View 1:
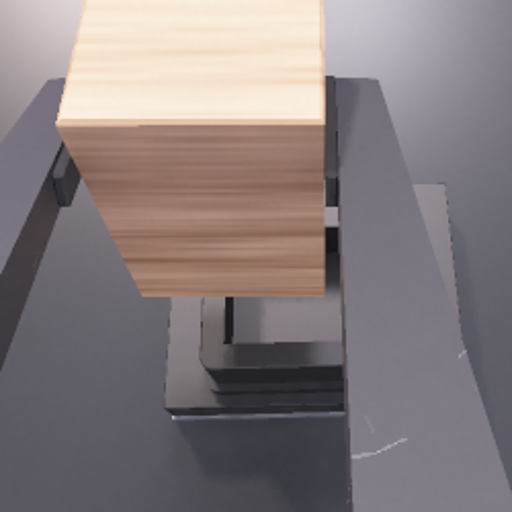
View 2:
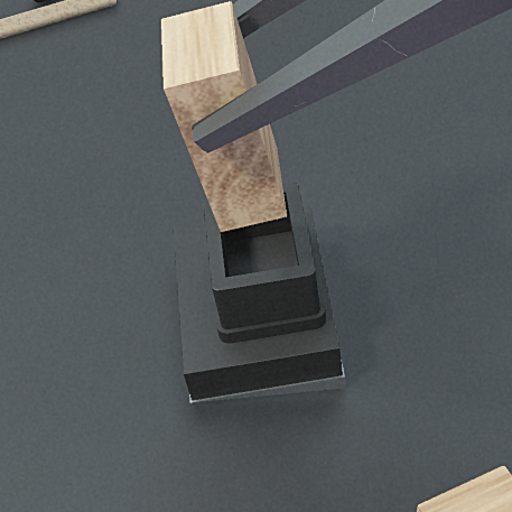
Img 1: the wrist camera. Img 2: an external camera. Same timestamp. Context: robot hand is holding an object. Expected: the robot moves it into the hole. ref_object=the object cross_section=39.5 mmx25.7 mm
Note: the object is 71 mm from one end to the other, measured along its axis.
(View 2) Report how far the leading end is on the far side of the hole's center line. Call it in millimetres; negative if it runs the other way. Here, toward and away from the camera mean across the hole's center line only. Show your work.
View 2: leading end at (250, 189), hole at (256, 233)
View 1: leading end at (236, 242), hole at (307, 282)
Let g be the gap along the axis, d the offset away from view 2's camera, and s the offset to the right in view 2
s ≈ 0.6 mm
In view 2 it looks 17.1 mm out along the axis: 0.71 g + 0.71 d = 17.1
In view 1 it looks -15.7 mm across the axis (right is positive): 1.0 d + 0.01 s = -15.7
Solving: g = 39.8 mm, d = -15.7 mm
So: -15.7
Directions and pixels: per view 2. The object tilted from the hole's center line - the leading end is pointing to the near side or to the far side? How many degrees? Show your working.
Leading end at (250, 189)
50 mm back along its center line: (215, 90)
If it were straight, that would be at (231, 86)
The difference has a component of 0.0 px to the near side
At about 1.74 px/mm, that's 0.0 / 1.74 = 0.0 mm
Its rear end leans asin(0.0 / 50) = 0° that way
So: 0°
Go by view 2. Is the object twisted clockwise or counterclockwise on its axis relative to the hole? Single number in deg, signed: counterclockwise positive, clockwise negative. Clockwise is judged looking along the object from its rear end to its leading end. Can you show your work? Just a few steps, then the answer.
Across its leading end, its midline runs from (219, 196) to (280, 182)
Matched to the hole, that would run from (219, 197) to (280, 181)
So it's rolled about 1° clockwise
So: -1
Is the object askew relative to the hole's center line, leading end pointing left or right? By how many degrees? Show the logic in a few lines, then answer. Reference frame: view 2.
Leading end at (250, 189)
50 mm back along its center line: (215, 90)
If it were straight, that would be at (231, 86)
The difference has a component of 16.4 px left
At about 2.84 px/mm, that's 16.4 / 2.84 = 5.8 mm
Its rear end leans asin(5.8 / 50) = 7° that way, so its leading end points right
So: right, 7°
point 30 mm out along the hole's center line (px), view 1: (306, 249)
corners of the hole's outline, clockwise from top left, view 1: (227, 229), (386, 225), (394, 339), (223, 343)
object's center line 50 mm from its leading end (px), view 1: (212, 125)
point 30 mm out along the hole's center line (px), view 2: (247, 181)
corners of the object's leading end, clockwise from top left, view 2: (217, 164), (275, 150), (285, 216), (222, 231)
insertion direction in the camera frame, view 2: [0.11, 0.67, 0.74]
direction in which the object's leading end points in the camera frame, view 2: [0.22, 0.64, 0.74]
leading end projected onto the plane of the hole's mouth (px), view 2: (262, 259)
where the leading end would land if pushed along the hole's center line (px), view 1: (249, 287)
